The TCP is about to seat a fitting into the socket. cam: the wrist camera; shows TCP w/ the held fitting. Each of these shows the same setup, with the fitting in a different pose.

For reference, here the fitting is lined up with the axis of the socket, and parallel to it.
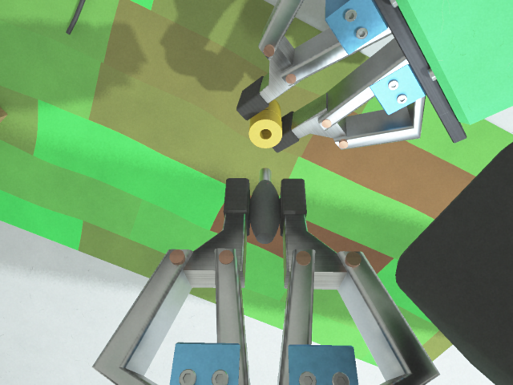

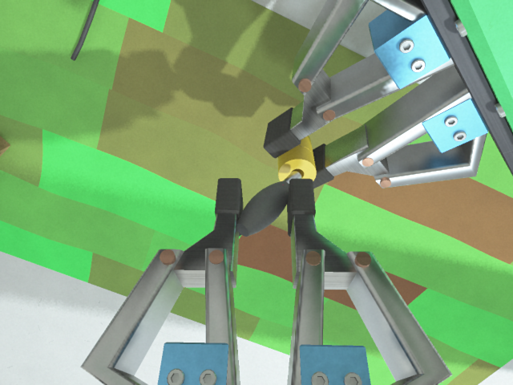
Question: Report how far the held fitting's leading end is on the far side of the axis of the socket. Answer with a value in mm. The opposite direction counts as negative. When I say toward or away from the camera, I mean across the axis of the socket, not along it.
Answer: -3
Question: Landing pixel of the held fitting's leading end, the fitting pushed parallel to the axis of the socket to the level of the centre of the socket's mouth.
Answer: (296, 169)
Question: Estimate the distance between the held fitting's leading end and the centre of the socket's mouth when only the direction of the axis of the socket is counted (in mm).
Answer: 4 mm

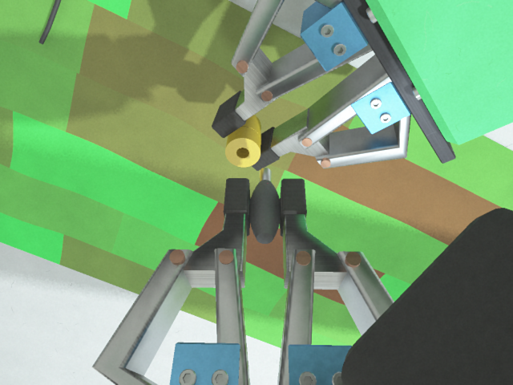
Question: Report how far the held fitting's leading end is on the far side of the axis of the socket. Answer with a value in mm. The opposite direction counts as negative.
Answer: -2
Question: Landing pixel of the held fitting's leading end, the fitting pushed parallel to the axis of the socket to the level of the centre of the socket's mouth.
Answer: (265, 151)
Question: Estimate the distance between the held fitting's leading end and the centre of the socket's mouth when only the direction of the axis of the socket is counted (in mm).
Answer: 15 mm

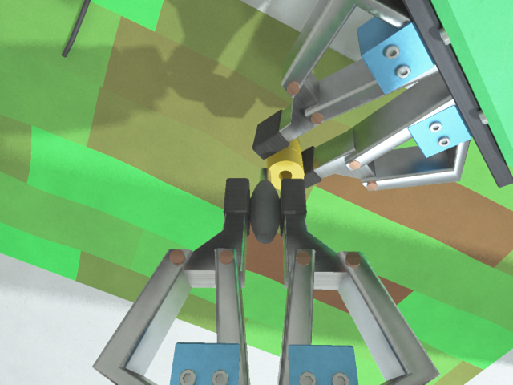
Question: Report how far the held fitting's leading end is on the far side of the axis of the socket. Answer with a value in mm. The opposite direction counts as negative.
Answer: -4
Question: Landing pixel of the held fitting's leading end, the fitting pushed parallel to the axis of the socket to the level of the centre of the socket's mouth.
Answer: (264, 169)
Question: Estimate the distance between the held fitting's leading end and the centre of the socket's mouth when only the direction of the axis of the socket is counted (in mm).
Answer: 2 mm

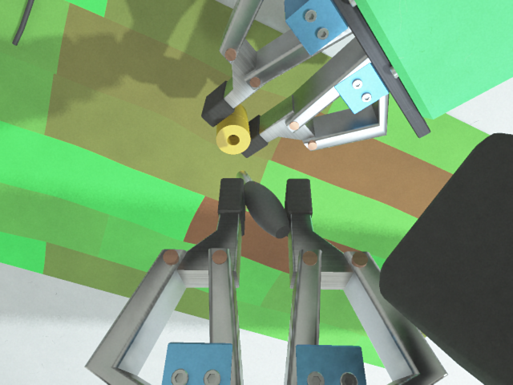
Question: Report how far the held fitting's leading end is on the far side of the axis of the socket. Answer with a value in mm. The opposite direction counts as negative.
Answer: +1
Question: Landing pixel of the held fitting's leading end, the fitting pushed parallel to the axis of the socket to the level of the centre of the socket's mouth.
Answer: (238, 141)
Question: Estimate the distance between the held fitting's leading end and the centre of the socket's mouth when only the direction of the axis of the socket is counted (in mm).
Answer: 26 mm
